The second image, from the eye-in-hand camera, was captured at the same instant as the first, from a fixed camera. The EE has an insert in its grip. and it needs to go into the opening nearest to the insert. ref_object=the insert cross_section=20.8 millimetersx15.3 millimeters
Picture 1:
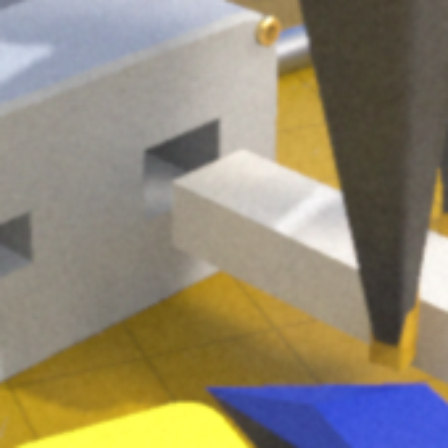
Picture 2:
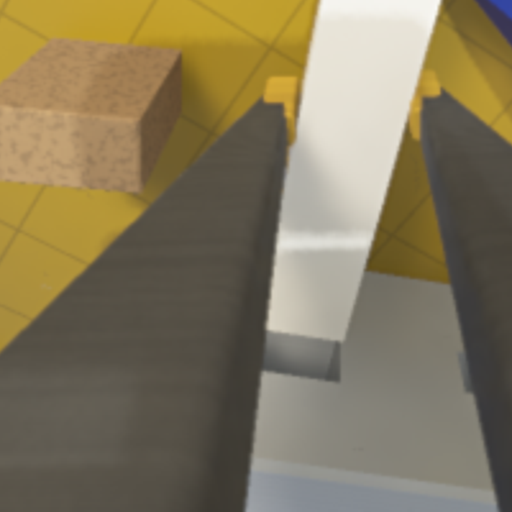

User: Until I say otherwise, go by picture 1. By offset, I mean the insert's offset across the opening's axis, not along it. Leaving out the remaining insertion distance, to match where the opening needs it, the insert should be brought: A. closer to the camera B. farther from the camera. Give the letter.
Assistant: A

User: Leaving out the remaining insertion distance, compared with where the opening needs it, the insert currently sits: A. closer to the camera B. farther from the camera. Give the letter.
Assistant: B

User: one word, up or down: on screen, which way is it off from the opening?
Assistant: down

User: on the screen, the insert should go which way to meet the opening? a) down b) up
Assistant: b
